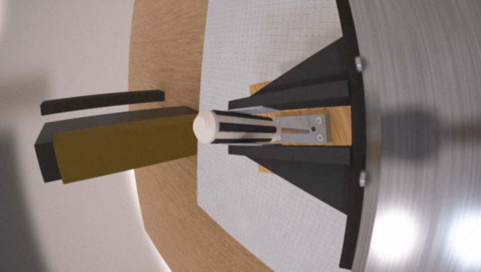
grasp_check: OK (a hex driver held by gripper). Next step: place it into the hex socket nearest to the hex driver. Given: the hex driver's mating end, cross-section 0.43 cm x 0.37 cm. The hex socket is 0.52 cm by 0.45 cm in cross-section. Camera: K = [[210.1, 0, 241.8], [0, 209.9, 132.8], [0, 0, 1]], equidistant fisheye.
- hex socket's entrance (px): (313, 129)
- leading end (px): (307, 131)
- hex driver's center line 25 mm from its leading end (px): (295, 131)
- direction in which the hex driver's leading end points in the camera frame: [0.64, 0.02, 0.76]
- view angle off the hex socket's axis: 29 deg
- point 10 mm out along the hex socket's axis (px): (308, 130)
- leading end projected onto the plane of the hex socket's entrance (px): (313, 130)
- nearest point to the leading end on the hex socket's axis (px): (308, 130)
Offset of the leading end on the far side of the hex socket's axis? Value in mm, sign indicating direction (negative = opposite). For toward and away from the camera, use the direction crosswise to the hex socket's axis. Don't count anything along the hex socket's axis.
0.6
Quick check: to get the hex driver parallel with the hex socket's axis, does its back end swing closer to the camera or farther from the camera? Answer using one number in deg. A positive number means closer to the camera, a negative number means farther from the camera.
-10
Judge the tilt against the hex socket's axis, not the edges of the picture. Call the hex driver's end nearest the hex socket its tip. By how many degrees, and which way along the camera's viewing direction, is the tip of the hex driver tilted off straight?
10° away from the camera
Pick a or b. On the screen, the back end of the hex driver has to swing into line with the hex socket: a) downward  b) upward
a
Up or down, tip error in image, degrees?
Down 7°
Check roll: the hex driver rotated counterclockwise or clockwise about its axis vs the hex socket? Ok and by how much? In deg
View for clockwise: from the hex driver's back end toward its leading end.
Hard to tell from this view: somewhere between 4 deg counterclockwise and 61 deg counterclockwise. I'd look again from closer, or from another side.
